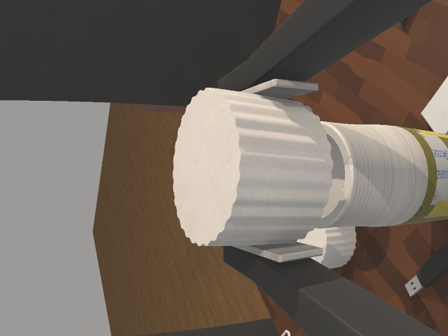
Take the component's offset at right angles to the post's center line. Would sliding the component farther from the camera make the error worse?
No
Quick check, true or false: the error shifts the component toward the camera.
True
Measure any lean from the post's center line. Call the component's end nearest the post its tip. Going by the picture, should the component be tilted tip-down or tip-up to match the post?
tip-up
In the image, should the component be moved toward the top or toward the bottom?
Bottom
